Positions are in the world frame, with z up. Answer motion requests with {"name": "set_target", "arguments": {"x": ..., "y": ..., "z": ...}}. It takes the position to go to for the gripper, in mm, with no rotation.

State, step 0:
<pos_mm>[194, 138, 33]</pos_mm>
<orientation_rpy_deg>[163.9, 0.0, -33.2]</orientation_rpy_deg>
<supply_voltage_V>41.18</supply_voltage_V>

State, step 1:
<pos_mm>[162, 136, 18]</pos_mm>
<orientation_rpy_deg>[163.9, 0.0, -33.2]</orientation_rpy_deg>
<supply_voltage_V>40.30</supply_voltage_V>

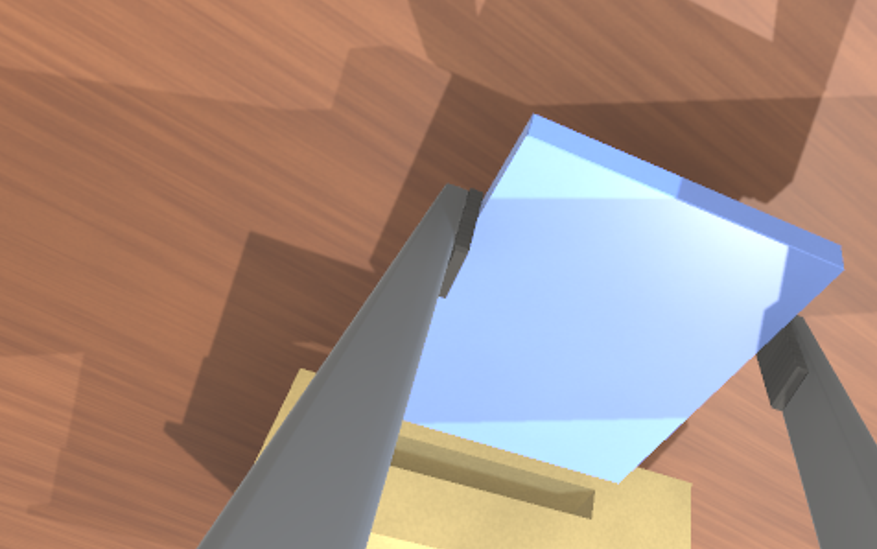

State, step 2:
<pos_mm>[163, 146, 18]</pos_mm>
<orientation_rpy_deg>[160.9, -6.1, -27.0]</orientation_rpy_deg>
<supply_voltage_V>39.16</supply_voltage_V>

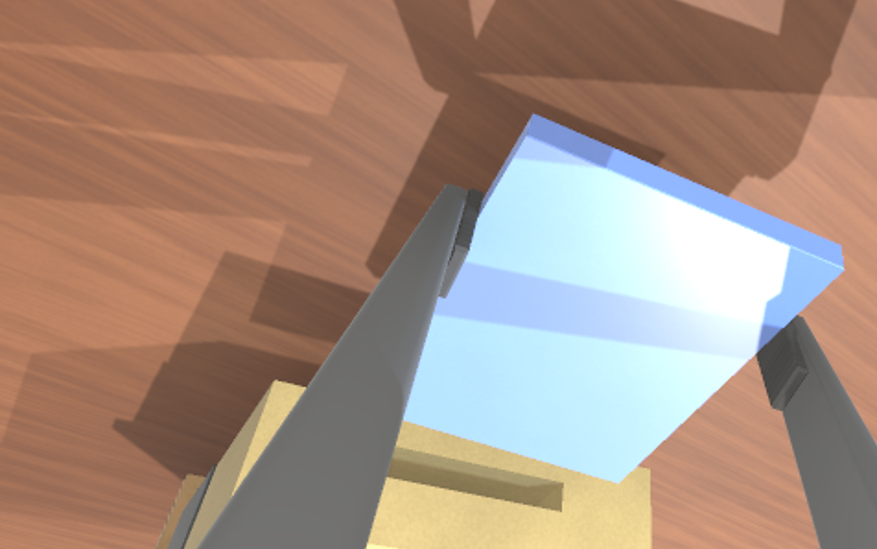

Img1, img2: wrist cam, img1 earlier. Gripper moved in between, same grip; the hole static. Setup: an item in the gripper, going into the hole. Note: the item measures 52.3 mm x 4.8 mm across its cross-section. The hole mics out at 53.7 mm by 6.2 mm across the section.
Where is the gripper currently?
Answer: [163, 146, 18]
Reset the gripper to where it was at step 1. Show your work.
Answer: Now at [163, 146, 18]
Move by [-1, -10, 0]
x: 163 - 1 = 162
y: 146 - 10 = 136
z: 18 + 0 = 18
=> {"name": "set_target", "arguments": {"x": 162, "y": 136, "z": 18}}
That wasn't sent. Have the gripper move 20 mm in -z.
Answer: {"name": "set_target", "arguments": {"x": 163, "y": 146, "z": -2}}
